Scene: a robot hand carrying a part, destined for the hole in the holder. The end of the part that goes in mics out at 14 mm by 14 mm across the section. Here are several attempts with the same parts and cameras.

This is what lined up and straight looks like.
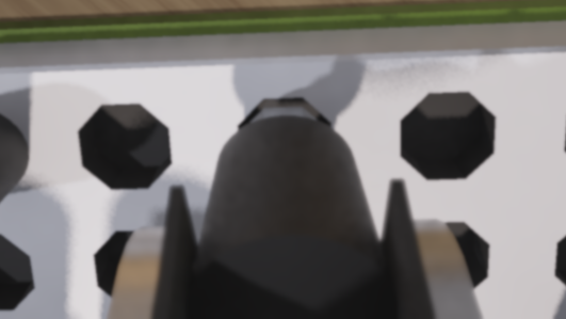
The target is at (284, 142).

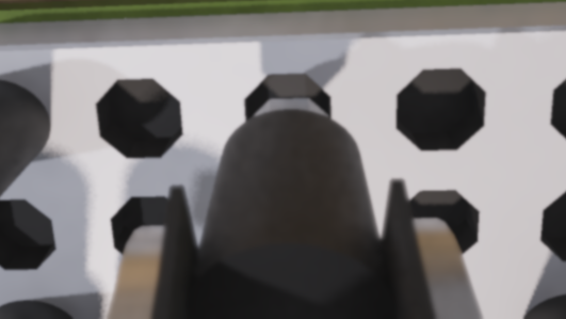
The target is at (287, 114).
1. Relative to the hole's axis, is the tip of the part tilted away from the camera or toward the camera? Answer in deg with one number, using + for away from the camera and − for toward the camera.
-2

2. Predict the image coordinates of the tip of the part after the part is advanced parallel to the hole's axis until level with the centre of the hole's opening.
(290, 114)

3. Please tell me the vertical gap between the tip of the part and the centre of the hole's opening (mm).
9.9 mm

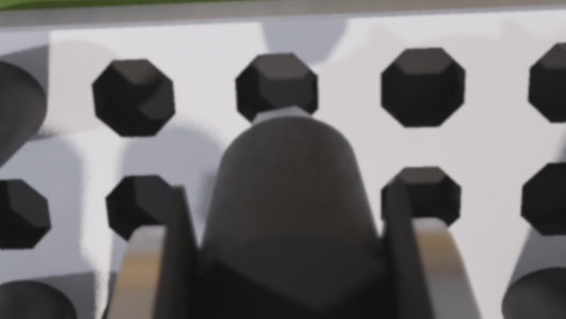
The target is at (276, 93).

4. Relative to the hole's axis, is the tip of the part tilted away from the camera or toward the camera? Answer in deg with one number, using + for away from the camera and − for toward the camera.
1

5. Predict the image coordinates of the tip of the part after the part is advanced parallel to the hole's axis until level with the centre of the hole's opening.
(285, 116)

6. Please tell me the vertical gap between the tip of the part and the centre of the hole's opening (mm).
14.6 mm

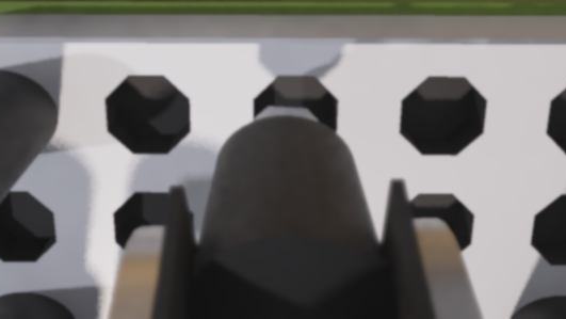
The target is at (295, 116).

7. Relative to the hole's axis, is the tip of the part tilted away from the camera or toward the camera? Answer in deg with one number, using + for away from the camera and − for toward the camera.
2

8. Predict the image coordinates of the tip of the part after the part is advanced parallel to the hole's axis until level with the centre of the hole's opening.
(282, 118)

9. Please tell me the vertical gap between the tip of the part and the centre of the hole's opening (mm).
11.8 mm

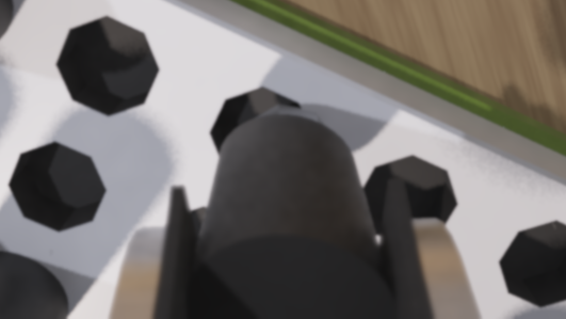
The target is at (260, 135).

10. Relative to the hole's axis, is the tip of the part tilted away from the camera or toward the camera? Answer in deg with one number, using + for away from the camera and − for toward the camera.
0

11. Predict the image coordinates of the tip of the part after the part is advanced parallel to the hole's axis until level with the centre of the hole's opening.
(287, 147)

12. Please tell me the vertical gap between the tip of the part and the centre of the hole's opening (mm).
0.2 mm

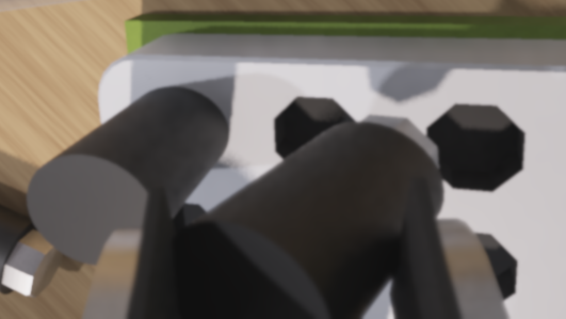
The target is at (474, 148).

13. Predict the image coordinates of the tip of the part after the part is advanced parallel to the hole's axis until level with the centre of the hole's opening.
(397, 130)

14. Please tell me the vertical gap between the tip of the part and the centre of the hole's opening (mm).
11.4 mm

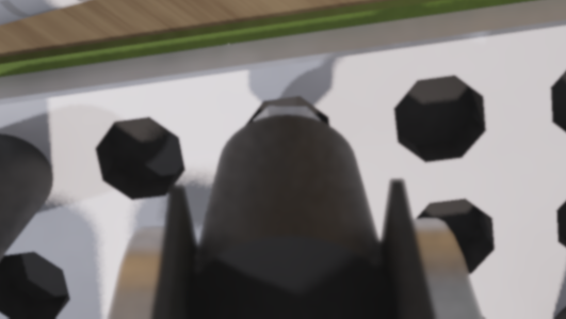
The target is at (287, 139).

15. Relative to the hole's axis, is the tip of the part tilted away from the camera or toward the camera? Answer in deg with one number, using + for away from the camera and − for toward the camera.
-1

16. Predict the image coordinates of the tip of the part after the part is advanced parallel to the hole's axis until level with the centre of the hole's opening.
(286, 127)

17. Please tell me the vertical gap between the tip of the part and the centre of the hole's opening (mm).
8.4 mm

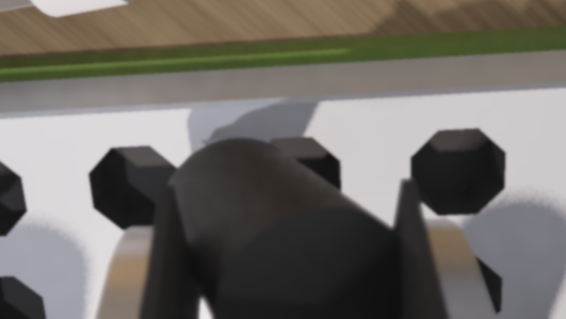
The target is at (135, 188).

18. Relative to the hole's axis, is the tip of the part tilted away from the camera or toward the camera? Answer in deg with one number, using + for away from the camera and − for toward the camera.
16

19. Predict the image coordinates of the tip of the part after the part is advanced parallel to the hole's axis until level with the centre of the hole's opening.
(223, 172)

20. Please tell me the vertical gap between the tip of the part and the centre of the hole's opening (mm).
3.0 mm
